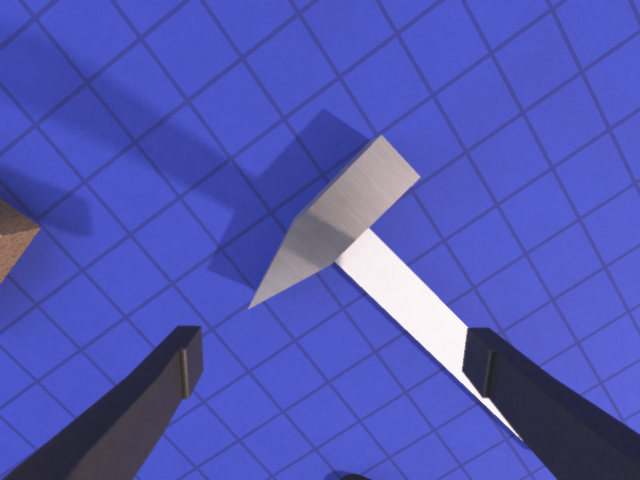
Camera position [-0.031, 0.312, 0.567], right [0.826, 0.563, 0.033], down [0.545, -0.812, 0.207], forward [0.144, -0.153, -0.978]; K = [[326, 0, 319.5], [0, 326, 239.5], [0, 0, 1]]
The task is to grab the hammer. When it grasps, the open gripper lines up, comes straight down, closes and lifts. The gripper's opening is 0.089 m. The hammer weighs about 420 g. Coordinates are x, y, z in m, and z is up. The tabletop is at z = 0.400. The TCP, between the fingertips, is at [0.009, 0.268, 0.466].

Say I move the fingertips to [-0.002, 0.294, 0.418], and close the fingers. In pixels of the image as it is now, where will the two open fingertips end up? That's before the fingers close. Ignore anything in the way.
[243, 236] and [432, 239]

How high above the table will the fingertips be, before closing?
0.018 m

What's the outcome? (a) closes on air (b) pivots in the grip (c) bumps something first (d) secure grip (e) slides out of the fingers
d
